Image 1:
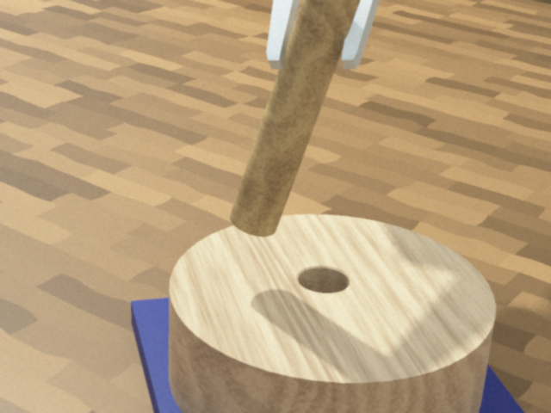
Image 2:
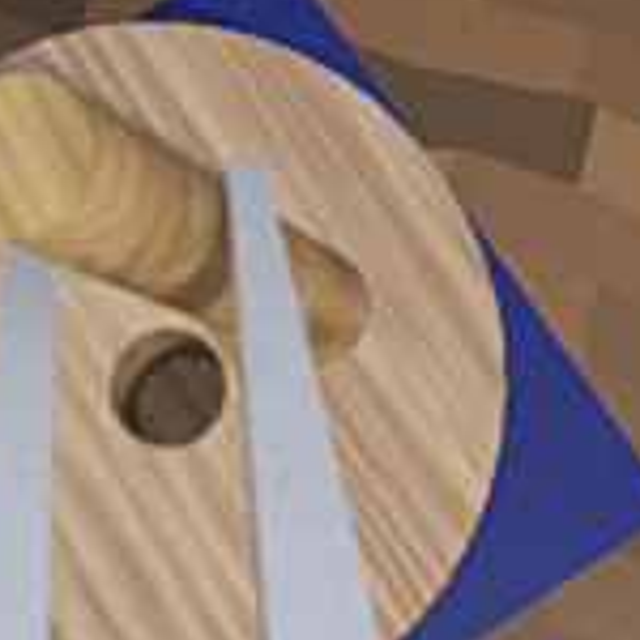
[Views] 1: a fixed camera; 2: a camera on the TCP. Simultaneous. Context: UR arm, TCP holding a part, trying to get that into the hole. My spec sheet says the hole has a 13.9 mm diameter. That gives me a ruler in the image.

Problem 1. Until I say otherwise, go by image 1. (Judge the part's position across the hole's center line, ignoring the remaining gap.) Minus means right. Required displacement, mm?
-19.5 mm
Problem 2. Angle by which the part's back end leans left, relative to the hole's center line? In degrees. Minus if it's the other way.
-15
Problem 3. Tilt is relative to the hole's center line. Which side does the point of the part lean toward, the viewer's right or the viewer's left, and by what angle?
The viewer's left, 15°
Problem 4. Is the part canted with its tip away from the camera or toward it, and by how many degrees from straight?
Tip away from the camera, 4°
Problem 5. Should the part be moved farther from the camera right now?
Yes
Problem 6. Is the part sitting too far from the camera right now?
No
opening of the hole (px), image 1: (323, 279)
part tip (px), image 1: (253, 222)
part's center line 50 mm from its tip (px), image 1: (314, 48)
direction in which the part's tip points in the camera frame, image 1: [-0.30, 0.82, 0.48]
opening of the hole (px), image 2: (167, 386)
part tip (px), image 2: (315, 306)
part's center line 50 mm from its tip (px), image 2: (147, 221)
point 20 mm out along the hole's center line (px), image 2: (147, 363)
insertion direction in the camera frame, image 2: [0.15, 0.34, 0.93]
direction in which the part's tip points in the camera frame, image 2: [0.40, 0.31, 0.86]
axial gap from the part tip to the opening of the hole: 16.4 mm
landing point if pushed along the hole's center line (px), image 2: (320, 328)
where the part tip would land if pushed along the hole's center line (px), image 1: (250, 277)
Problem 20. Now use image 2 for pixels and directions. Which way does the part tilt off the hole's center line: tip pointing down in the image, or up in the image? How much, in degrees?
0 deg
